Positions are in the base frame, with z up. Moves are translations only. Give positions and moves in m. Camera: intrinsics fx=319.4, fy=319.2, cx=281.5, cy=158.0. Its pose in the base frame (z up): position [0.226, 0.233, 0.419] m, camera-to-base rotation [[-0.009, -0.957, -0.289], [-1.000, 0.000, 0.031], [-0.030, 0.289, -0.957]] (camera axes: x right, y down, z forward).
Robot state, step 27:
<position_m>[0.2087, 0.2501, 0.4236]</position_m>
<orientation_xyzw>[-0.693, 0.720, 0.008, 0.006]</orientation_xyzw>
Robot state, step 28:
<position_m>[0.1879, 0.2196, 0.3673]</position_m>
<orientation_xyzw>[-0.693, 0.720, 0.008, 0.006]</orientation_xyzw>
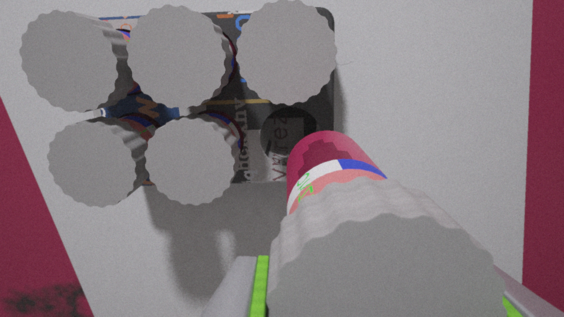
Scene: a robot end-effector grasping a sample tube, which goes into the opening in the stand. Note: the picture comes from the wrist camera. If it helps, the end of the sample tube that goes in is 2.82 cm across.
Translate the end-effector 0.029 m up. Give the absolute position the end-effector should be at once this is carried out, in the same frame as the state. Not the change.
[0.1879, 0.2196, 0.3963]

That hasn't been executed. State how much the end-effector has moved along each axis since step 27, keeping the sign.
[-0.0208, -0.0305, -0.0563]

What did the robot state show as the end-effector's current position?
[0.1879, 0.2196, 0.3673]
